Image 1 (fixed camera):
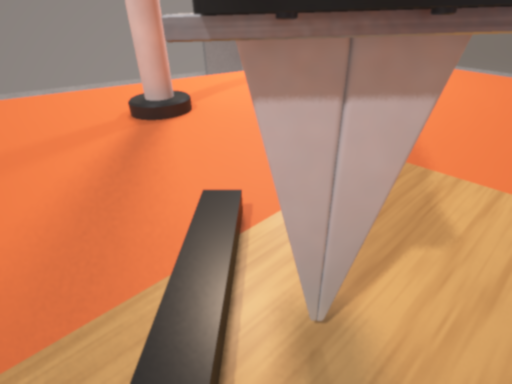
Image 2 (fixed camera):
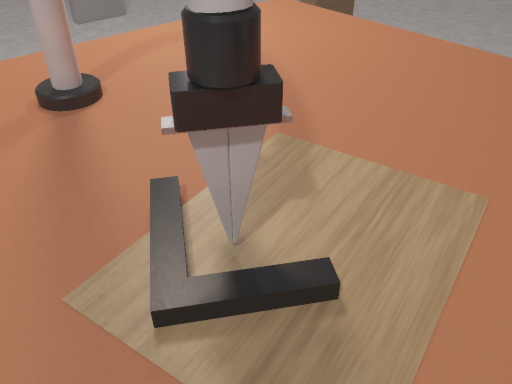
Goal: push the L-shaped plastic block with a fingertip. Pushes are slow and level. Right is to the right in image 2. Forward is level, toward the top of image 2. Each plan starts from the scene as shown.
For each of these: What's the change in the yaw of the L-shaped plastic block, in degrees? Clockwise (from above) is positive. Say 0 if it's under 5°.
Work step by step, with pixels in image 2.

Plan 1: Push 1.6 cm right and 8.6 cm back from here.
Center of mass: (203, 258)
Path: (232, 241) to (250, 322)
Looking along the push, its line passes 2.7 cm left of the center of mass.
Pushing on the left turns it clockwise.
Answer: 11

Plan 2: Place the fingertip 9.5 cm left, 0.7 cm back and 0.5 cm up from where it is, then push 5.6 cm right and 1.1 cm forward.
Center of mass: (203, 258)
Path: (122, 243) to (188, 234)
Looking along the push, its line passes 2.8 cm left of the center of mass.
Pushing on the left turns it clockwise.
Answer: 12

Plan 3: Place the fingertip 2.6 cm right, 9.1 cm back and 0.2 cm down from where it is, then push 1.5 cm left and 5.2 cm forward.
Center of mass: (203, 258)
Path: (263, 328) to (243, 274)
Looking along the push, its line passes 2.8 cm right of the center of mass.
Pushing on the right turns it counterclockwise.
Answer: -8

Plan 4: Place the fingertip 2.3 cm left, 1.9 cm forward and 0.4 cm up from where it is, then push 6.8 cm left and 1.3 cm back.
Center of mass: (203, 258)
Path: (208, 223) to (130, 233)
Looking along the push, its line passes 4.1 cm right of the center of mass.
Pushing on the right turns it counterclockwise.
Answer: -23

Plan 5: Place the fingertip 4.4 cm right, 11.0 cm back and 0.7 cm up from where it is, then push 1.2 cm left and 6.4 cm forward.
Center of mass: (203, 258)
Path: (291, 345) to (270, 275)
Looking along the push, its line passes 5.0 cm right of the center of mass.
Pushing on the right turns it counterclockwise.
Answer: -9

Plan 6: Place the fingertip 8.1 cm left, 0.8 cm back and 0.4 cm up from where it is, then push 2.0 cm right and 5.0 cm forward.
Center of mass: (203, 258)
Path: (138, 244) to (170, 208)
Looking along the push, its line passes 5.9 cm left of the center of mass.
Pushing on the left turns it clockwise.
Answer: 11

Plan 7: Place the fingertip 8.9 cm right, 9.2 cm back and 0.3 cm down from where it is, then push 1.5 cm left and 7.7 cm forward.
Center of mass: (203, 258)
Path: (351, 330) to (318, 255)
Looking along the push, its line passes 9.8 cm right of the center of mass.
Pushing on the right turns it counterclockwise.
Answer: -20

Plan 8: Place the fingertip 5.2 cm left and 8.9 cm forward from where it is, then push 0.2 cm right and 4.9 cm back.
Center of mass: (203, 258)
Path: (186, 183) to (181, 213)
Looking along the push, its line passes 2.5 cm right of the center of mass.
The fingertip meets that side 81° from head-on, so it slides along it, and the force ends up near the center of mass.
Answer: 0
